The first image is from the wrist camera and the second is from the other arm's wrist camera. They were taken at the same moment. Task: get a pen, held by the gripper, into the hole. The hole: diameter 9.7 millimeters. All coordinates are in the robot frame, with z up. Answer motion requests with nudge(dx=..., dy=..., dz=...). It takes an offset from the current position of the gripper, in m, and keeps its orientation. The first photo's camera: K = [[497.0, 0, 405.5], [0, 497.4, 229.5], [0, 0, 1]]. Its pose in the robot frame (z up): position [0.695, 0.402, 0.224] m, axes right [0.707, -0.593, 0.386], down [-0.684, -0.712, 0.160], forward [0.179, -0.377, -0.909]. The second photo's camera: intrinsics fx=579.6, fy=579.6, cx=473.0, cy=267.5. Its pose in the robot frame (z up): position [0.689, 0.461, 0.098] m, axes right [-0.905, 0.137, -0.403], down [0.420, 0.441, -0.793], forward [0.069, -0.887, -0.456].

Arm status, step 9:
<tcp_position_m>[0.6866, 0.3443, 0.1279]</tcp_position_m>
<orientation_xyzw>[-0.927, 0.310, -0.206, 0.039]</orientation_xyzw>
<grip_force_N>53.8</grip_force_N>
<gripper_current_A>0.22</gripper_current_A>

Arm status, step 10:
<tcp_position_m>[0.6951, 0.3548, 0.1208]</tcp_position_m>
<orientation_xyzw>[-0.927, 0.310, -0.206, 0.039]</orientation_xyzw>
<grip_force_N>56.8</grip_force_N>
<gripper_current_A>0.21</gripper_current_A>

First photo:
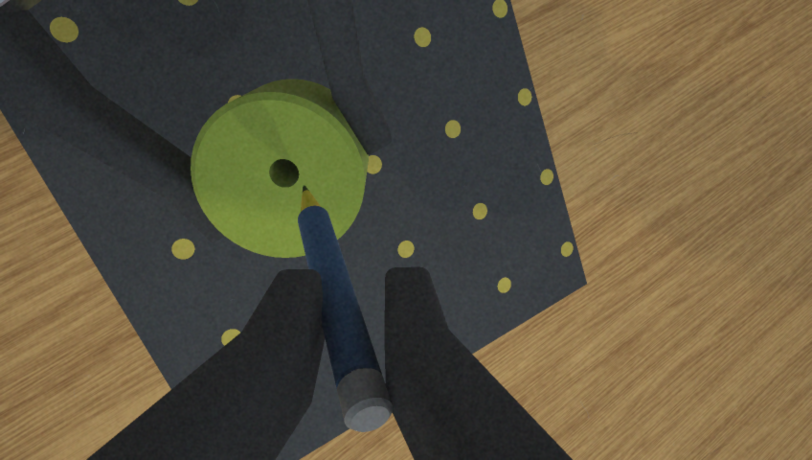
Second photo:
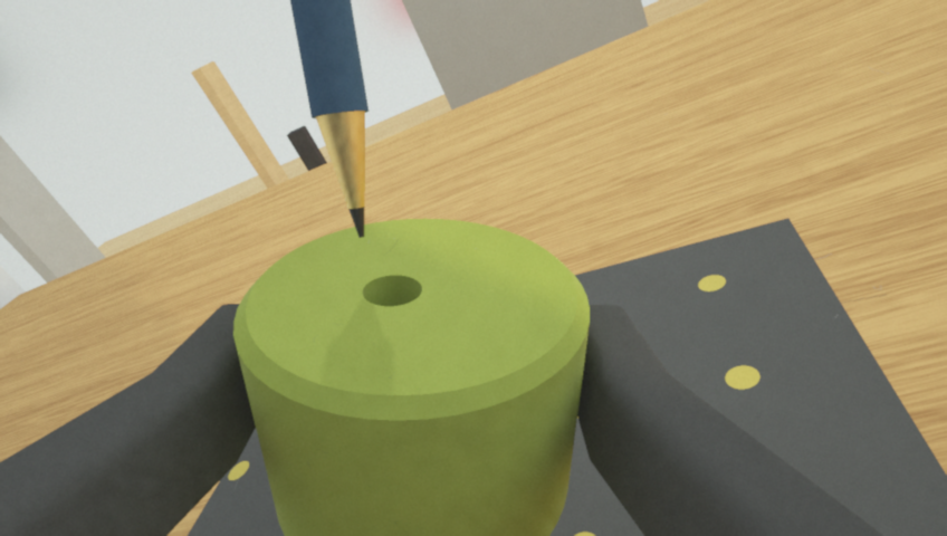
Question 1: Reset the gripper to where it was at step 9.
nudge(dx=-0.0085, dy=-0.0105, dz=0.0071)
